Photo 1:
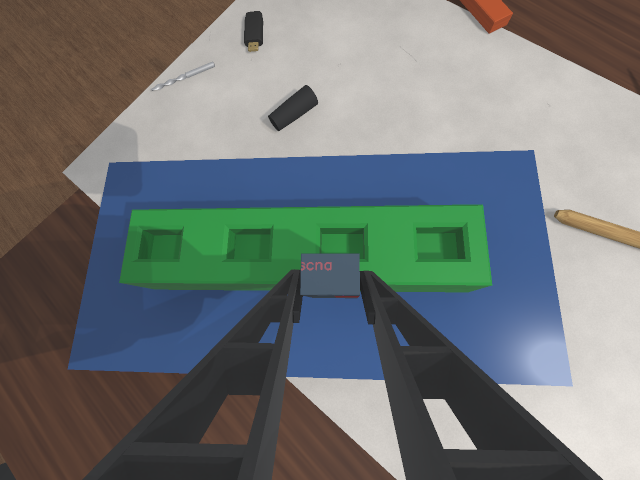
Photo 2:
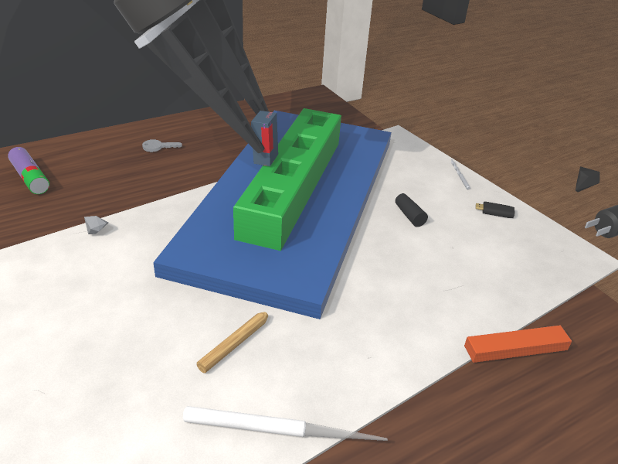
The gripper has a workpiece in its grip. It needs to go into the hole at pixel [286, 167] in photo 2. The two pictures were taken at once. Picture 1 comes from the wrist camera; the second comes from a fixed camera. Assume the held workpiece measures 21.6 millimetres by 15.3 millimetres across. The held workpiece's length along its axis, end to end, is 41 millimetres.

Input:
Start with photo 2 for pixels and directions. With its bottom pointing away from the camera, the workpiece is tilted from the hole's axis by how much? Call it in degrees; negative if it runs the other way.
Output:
-1
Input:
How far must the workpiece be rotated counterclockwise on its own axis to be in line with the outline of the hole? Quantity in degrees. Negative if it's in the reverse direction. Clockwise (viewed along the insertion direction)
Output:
0
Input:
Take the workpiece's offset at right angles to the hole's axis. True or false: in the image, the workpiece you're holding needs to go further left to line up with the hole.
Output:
False
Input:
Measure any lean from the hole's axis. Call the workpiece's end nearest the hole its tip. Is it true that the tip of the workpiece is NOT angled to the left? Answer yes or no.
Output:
yes
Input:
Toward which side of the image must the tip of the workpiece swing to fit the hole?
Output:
Left
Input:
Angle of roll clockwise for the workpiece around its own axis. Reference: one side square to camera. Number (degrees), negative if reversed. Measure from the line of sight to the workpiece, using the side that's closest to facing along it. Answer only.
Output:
22
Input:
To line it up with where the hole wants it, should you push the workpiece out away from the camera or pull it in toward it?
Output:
Pull in
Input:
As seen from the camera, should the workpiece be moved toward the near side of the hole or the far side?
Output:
near
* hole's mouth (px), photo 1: (341, 242)
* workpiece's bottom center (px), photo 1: (334, 282)
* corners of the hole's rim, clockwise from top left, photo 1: (319, 227), (364, 226), (364, 258), (319, 258)
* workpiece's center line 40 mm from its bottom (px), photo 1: (330, 274)
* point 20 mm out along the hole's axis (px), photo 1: (340, 231)
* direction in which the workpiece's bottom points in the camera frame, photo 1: [0.09, 0.20, 0.98]
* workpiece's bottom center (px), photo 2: (266, 159)
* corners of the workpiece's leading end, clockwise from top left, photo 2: (262, 152), (278, 154), (270, 166), (253, 163)
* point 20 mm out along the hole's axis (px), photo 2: (287, 147)
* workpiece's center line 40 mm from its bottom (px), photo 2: (264, 117)
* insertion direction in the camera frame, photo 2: [-0.05, 0.79, 0.61]
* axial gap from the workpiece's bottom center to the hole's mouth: 1.7 mm
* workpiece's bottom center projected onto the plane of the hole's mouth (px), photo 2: (266, 160)
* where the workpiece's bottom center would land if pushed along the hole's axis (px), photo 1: (335, 282)
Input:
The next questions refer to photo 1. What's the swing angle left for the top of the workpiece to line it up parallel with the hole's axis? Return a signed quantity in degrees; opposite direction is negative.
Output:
0
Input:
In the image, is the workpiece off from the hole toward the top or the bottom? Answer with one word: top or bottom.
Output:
bottom
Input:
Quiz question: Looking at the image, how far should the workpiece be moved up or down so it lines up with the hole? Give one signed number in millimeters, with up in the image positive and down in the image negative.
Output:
+20.3 mm
